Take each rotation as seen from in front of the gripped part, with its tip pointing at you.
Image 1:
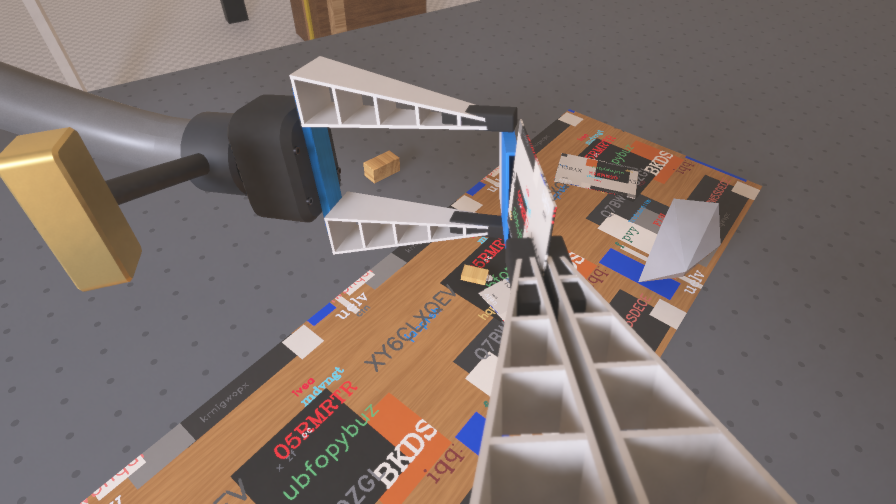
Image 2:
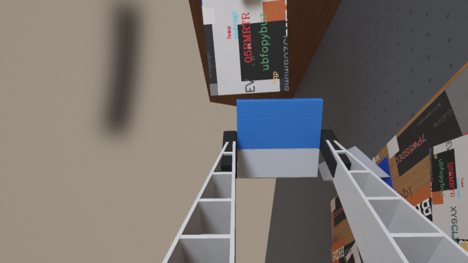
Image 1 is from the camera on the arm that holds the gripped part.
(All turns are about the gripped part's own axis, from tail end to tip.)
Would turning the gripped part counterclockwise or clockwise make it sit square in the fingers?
Clockwise

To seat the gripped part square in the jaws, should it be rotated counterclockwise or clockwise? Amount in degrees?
Clockwise, 6°

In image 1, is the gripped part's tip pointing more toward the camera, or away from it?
Away
